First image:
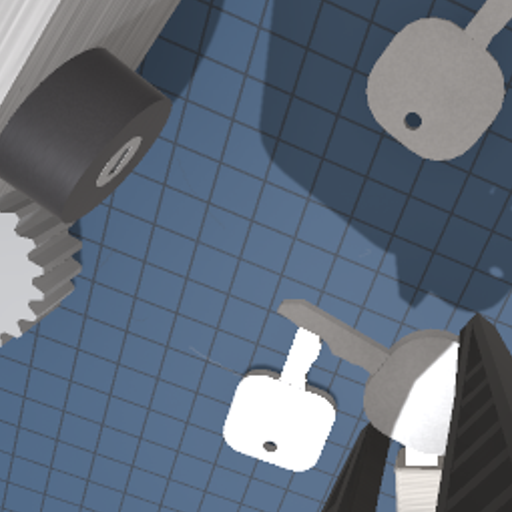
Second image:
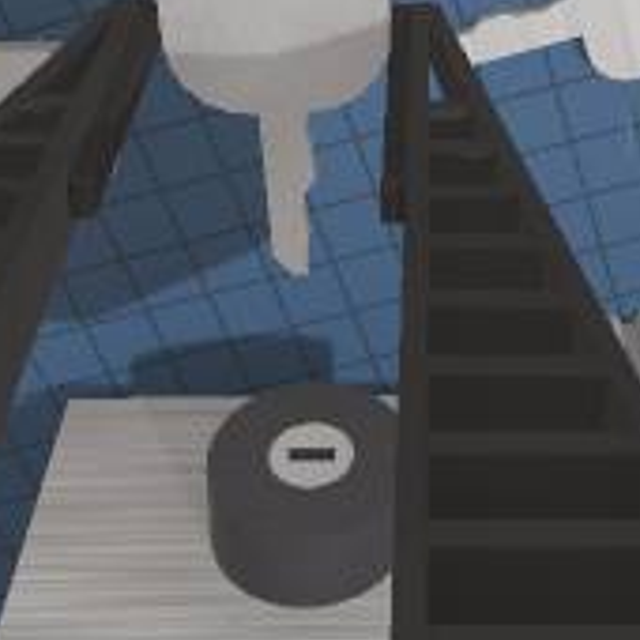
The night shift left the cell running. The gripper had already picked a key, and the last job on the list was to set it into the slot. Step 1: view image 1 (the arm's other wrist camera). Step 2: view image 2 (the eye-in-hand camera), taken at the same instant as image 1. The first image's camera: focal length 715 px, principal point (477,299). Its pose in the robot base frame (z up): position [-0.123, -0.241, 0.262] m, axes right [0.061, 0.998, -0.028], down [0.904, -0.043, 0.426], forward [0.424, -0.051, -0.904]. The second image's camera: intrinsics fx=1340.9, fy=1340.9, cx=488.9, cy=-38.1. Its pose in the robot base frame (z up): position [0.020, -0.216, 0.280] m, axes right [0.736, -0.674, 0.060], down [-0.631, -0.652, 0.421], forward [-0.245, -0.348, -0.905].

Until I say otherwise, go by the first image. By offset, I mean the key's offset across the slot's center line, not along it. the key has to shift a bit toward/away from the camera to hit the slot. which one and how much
away, 7.1 mm
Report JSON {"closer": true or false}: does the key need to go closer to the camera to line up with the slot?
{"closer": false}
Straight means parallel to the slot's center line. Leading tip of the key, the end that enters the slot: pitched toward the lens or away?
Toward the lens
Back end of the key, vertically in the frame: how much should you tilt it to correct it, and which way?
7°, down
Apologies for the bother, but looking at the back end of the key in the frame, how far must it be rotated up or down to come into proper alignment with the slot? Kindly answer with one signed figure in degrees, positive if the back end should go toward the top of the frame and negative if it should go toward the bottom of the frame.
-7°
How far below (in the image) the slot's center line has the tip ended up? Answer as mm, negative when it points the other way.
3.7
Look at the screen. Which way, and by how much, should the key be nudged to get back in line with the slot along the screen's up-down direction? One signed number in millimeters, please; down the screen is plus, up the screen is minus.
-3.7 mm
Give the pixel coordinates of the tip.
(280,305)
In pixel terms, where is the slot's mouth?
(119,161)
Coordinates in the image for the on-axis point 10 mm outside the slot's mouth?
(164,195)
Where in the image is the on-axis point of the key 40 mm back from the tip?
(447,401)
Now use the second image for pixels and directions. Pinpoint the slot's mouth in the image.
(311,454)
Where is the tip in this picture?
(301,270)
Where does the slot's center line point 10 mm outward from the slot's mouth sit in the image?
(310,402)
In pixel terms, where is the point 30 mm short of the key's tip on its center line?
(280,57)
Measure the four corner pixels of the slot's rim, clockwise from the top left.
(288,448), (335,447), (334,461), (287,462)
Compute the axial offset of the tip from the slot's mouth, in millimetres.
39.7 mm
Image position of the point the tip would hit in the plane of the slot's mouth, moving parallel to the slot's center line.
(305,497)
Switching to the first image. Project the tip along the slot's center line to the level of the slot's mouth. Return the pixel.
(98,171)
